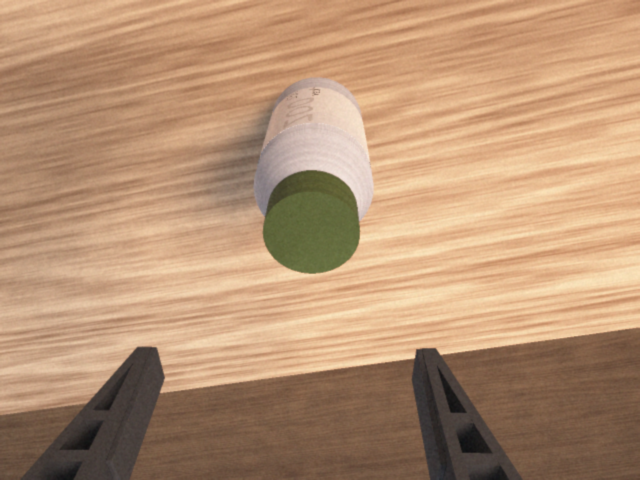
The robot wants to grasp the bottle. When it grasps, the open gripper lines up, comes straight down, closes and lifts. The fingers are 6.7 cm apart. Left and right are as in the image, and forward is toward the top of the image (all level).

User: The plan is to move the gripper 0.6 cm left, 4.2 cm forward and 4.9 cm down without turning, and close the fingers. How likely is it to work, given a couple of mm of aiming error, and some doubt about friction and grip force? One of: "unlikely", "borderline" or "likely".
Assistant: unlikely

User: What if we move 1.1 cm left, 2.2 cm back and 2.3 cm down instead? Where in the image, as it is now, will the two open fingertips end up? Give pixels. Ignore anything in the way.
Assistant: (160, 354) and (363, 356)

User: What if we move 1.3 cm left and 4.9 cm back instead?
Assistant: (148, 467) and (357, 469)
